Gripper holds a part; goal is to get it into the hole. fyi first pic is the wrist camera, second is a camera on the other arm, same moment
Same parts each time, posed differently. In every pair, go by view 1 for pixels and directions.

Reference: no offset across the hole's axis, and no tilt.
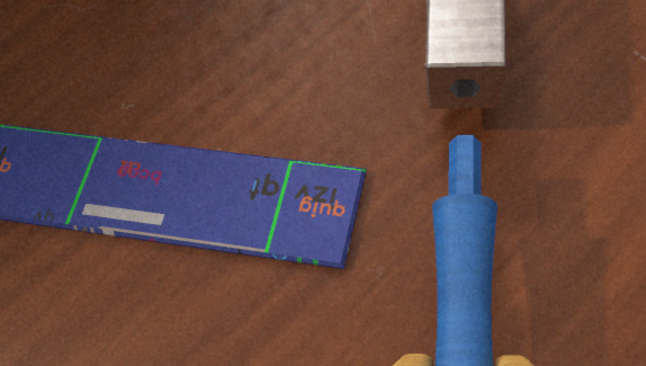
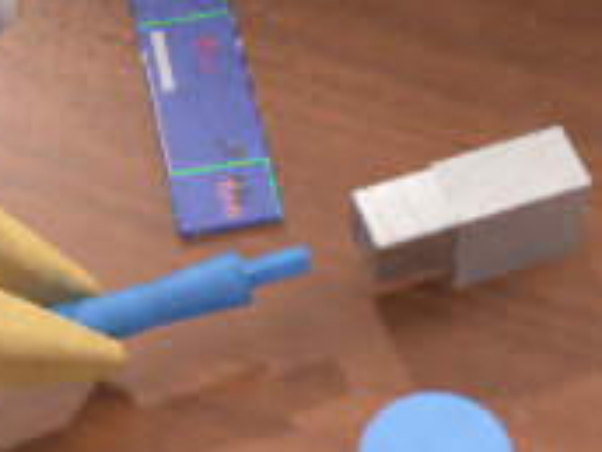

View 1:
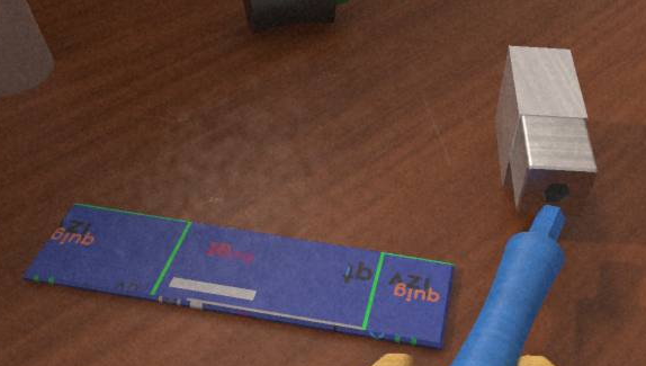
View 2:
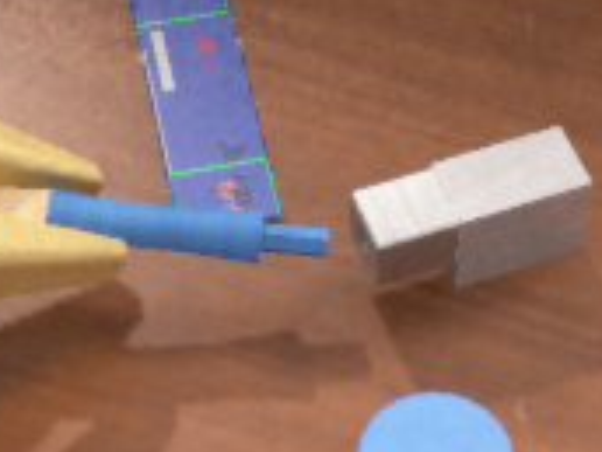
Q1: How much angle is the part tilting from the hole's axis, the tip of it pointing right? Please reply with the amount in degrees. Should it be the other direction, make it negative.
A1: 19
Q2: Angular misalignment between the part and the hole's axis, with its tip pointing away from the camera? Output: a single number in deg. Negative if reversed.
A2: 14

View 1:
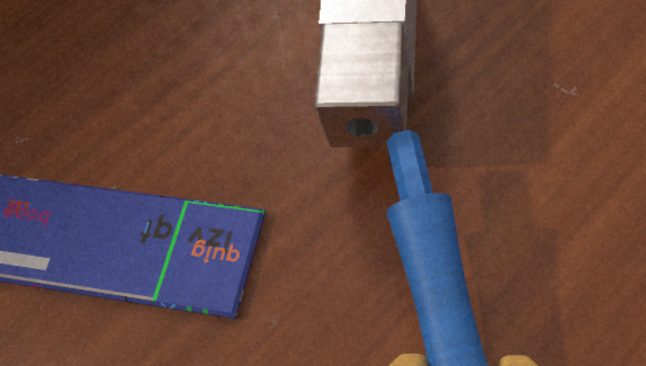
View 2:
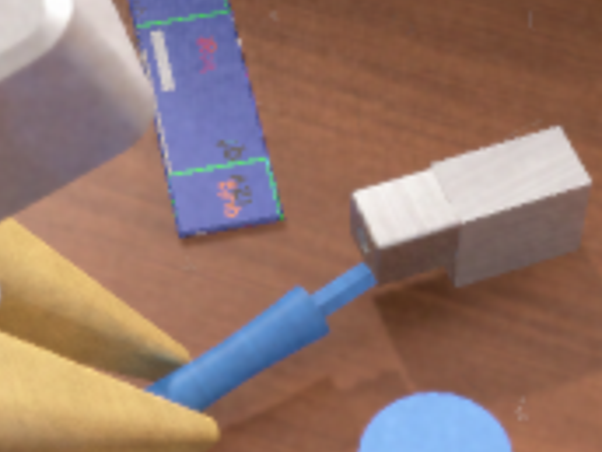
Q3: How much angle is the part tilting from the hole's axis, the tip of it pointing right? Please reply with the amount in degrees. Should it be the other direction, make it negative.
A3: -15
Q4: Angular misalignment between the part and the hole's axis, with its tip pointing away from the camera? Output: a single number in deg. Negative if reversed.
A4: -5

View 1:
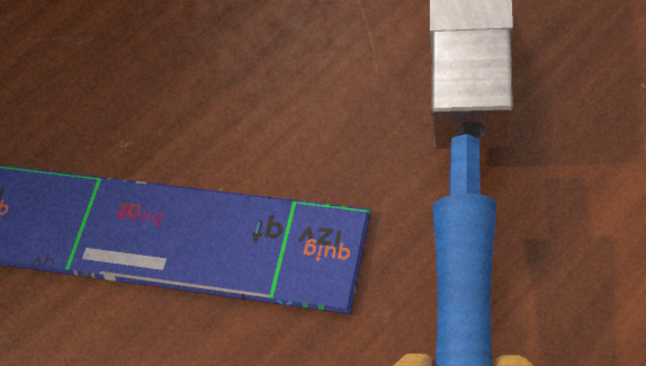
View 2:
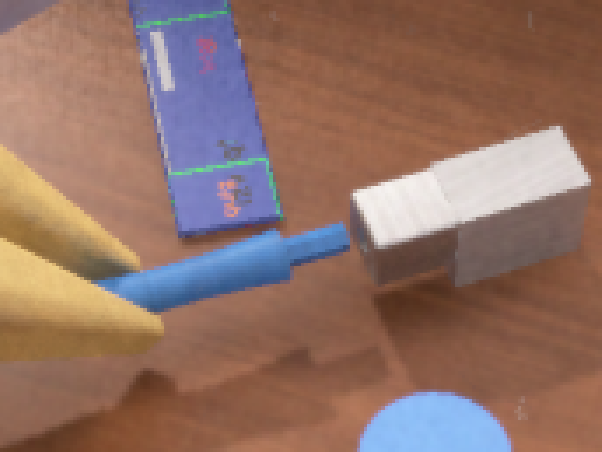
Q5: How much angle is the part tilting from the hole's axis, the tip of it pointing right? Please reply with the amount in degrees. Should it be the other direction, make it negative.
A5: 1
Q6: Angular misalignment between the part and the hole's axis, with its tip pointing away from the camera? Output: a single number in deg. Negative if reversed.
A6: 1

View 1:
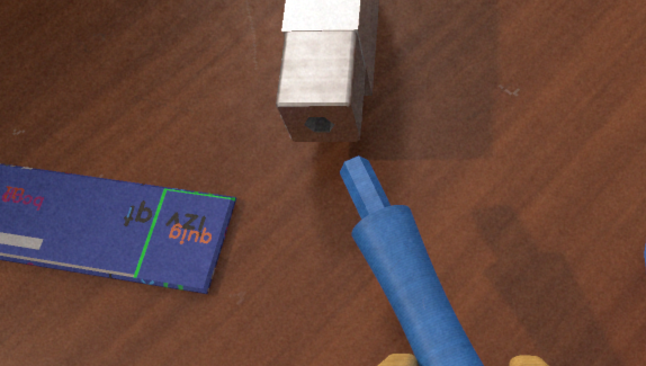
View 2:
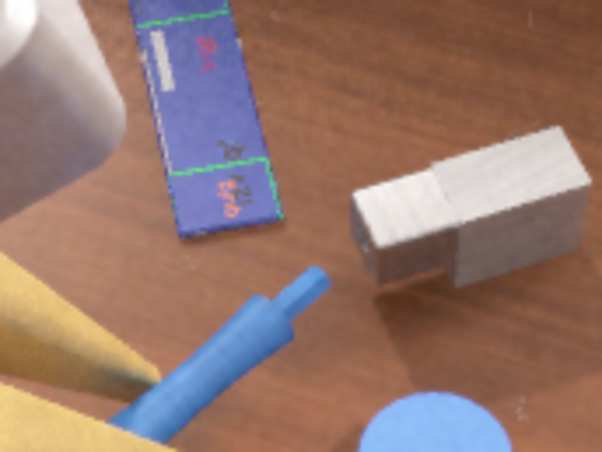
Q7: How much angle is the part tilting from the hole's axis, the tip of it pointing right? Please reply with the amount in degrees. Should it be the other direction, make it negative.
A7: -26
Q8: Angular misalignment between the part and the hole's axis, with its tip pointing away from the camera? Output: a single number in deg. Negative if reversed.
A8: 8
